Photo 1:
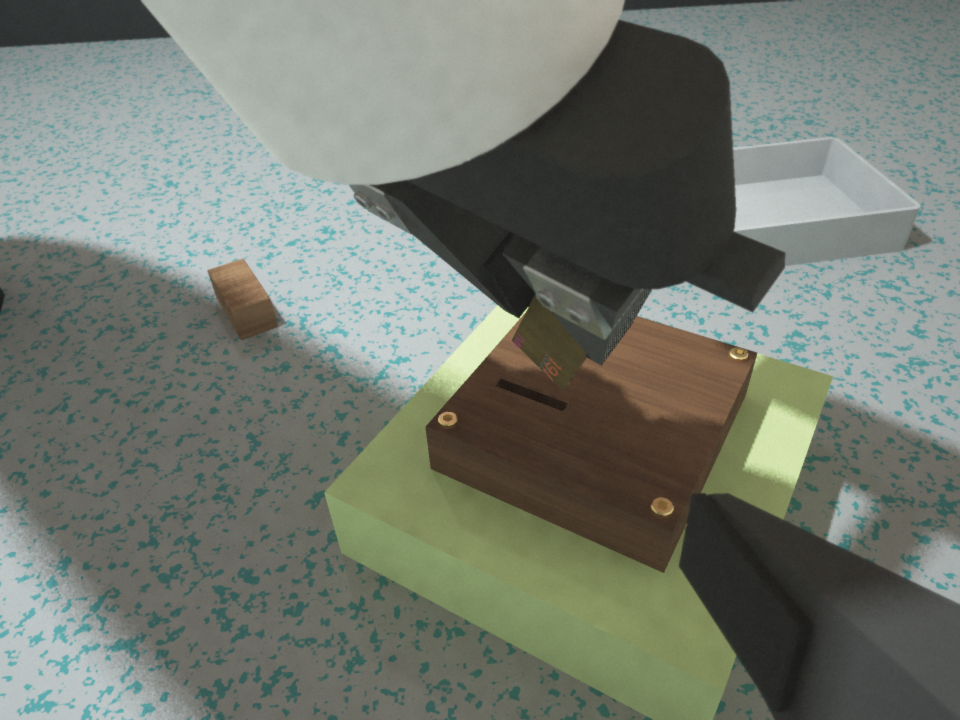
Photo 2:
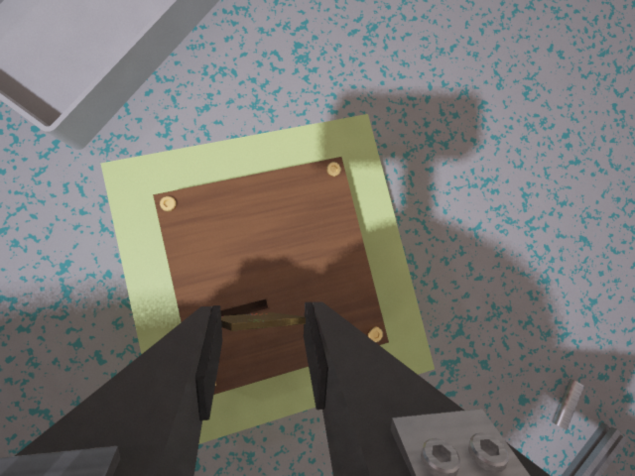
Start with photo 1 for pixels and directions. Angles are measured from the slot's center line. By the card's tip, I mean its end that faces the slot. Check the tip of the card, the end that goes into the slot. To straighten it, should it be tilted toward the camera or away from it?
Toward the camera
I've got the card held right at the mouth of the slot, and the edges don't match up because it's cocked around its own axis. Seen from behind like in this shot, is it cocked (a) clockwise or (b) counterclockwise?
a
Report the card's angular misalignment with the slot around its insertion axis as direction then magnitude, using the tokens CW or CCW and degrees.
CW 13
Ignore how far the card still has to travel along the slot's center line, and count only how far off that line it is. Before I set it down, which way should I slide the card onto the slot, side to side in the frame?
Left
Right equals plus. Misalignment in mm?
2 mm
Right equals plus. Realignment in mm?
-2 mm
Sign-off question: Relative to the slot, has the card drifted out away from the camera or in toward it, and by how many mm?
In toward the camera, 2 mm
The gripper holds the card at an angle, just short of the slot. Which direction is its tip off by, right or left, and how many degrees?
Left, 19 degrees
